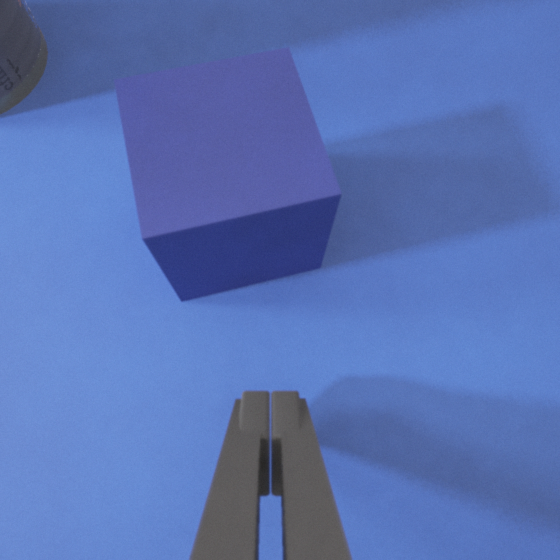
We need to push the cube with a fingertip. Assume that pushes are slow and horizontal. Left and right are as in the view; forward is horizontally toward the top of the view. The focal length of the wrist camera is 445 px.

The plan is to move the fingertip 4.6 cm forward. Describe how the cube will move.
It slides, and turns counterclockwise by about 10° (seen from above).

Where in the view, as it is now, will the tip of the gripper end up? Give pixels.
[273, 238]

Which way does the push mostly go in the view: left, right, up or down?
up

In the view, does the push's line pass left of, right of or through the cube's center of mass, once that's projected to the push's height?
Right of it

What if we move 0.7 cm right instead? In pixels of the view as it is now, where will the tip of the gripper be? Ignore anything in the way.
[299, 417]

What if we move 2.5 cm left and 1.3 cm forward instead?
[166, 360]

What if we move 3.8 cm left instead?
[105, 417]
